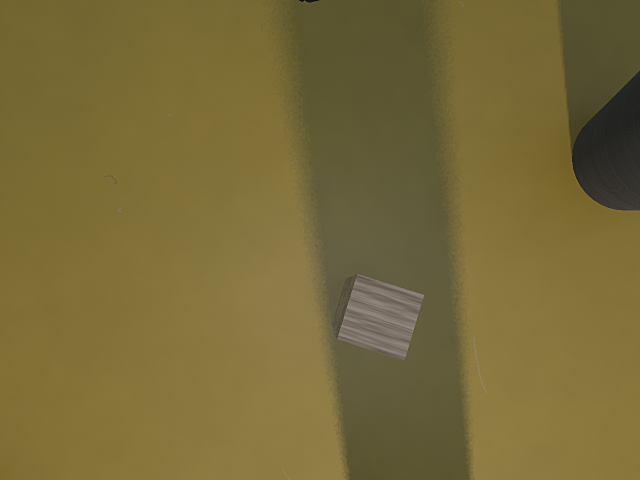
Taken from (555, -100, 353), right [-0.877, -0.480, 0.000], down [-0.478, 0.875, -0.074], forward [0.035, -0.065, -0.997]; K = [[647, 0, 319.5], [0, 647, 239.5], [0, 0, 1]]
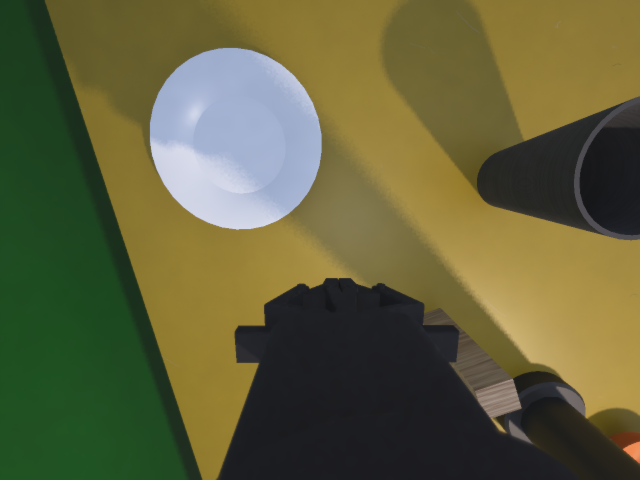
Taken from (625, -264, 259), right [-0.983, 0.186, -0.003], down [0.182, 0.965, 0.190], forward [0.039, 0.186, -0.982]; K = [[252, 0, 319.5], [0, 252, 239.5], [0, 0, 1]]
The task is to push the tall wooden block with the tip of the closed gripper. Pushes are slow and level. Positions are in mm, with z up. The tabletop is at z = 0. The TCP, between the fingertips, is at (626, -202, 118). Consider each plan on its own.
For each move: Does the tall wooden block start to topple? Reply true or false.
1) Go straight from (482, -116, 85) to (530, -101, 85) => true
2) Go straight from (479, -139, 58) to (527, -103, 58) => true
